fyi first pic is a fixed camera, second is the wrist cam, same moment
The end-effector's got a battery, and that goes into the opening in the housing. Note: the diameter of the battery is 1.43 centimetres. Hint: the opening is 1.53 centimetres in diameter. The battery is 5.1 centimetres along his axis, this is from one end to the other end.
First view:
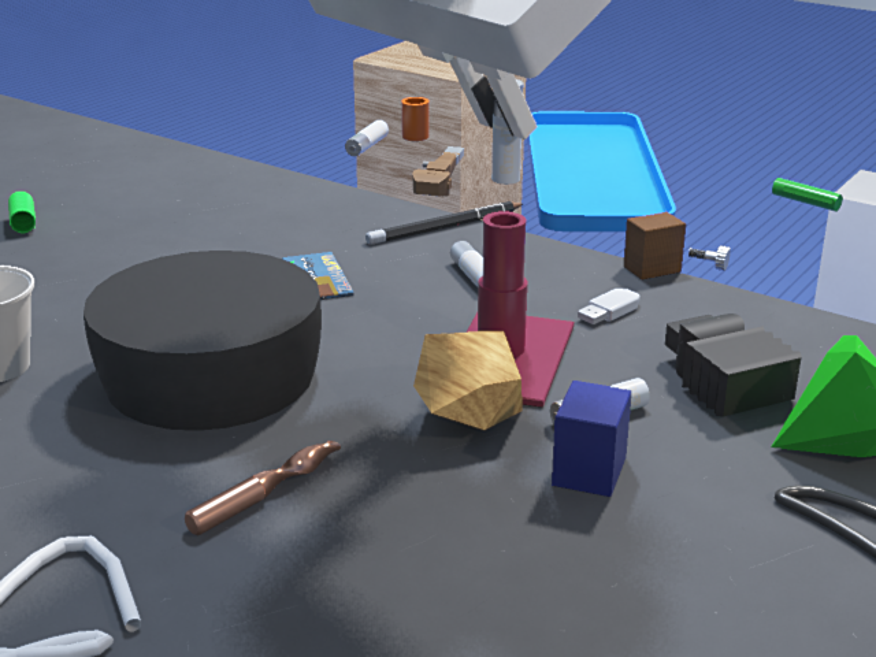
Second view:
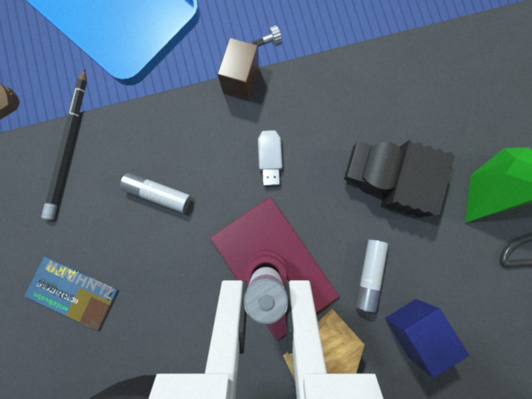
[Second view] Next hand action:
It's lined up and straight, so guide it straight in.
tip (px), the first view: [505, 179]
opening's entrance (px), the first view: [504, 219]
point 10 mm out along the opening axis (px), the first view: [505, 201]
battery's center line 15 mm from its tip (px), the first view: [506, 151]
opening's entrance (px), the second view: [266, 277]
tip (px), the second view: [266, 282]
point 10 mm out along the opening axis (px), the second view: [266, 280]
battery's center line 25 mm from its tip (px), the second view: [266, 290]
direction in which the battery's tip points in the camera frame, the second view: [0.00, 0.12, 0.99]
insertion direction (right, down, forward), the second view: [0.00, 0.12, 0.99]
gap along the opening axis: 0.0215 m
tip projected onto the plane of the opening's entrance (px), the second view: [266, 277]
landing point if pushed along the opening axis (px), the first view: [504, 219]
